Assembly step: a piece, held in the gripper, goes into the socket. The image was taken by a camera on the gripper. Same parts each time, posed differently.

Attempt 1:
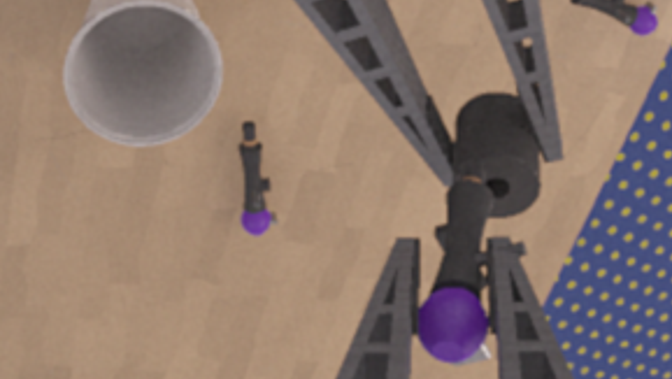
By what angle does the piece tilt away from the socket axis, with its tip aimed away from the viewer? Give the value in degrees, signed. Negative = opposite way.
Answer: 5.5
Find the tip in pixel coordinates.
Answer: (473, 168)
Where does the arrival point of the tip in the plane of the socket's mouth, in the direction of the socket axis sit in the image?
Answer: (473, 166)
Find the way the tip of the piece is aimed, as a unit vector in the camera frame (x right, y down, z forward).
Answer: [0.09, -0.67, 0.74]

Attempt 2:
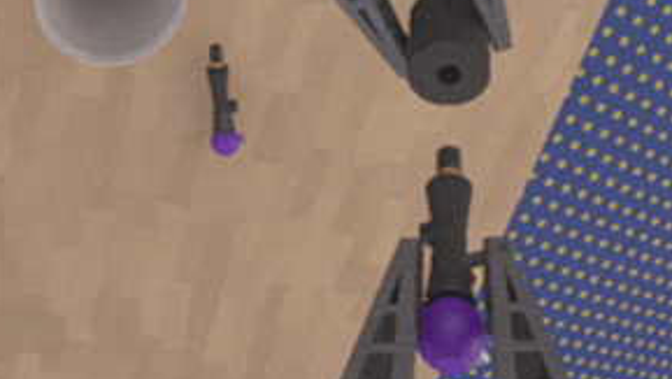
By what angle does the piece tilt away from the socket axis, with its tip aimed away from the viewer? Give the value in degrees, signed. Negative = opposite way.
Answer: 0.0
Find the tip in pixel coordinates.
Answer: (448, 153)
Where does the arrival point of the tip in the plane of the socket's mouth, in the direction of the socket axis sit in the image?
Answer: (448, 75)
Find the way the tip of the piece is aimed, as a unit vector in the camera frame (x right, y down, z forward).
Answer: [-0.02, -0.78, 0.63]

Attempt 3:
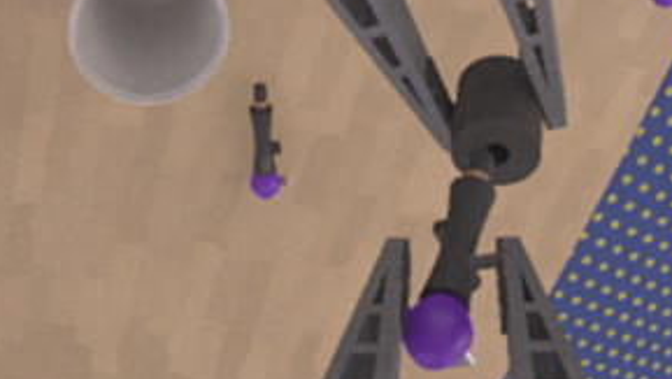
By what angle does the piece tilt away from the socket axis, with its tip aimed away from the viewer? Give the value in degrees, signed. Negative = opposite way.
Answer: -0.1
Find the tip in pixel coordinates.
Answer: (481, 157)
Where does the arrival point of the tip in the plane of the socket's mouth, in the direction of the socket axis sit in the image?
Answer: (481, 156)
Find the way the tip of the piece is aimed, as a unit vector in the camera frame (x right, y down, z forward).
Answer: [0.18, -0.74, 0.64]
